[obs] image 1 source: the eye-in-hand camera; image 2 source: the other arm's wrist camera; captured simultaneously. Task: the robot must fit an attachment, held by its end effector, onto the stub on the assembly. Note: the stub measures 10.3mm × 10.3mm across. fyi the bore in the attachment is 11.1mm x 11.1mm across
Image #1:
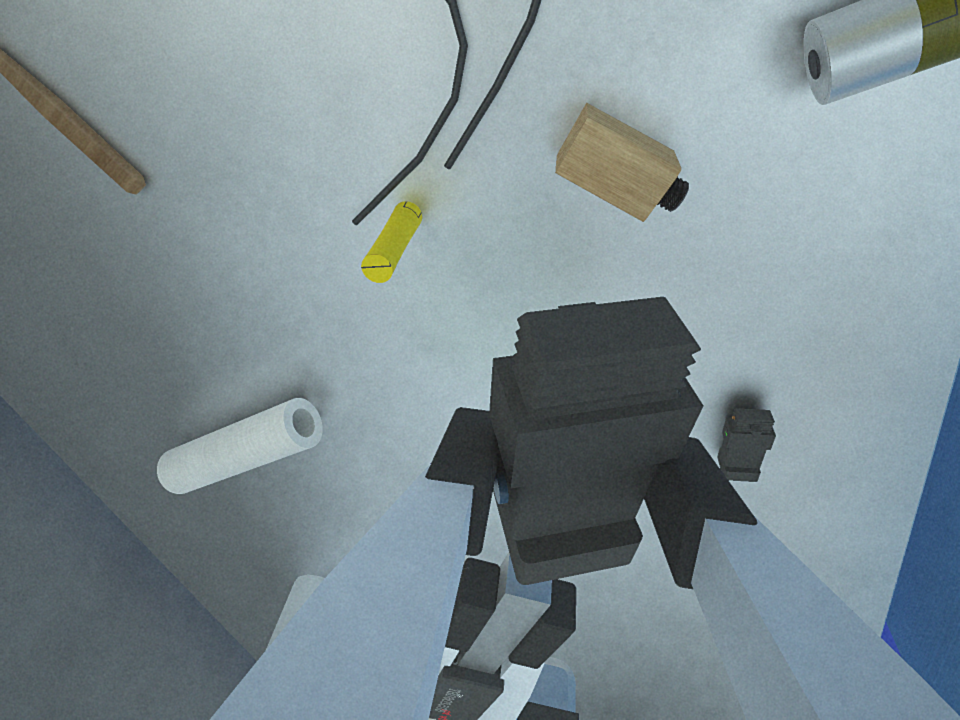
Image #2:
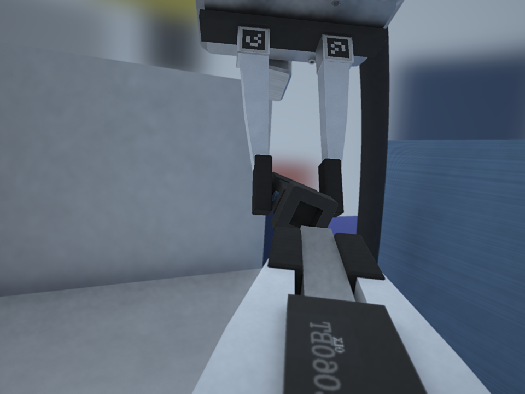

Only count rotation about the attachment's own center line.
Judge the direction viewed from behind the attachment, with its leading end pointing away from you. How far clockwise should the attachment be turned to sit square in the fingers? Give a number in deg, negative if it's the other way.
20
